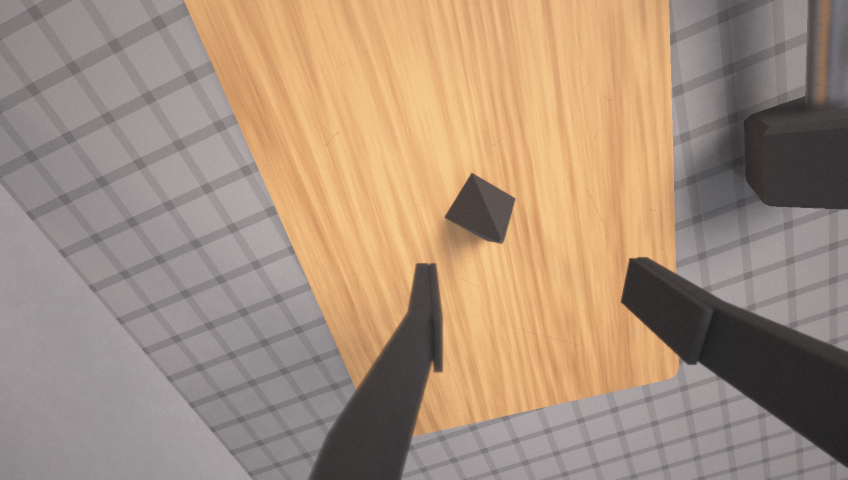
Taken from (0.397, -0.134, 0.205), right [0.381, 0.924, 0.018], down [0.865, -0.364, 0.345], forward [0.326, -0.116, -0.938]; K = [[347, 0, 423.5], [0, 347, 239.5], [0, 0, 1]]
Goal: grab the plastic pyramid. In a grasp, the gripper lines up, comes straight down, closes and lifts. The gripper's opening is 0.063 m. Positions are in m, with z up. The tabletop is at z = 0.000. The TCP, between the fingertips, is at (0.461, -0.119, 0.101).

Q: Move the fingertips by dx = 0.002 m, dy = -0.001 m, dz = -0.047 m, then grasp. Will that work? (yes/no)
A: yes

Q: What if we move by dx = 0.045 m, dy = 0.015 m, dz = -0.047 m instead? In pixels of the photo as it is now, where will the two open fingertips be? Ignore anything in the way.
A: (492, 304) and (618, 301)

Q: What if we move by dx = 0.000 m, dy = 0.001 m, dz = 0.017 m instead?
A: (441, 312) and (659, 306)
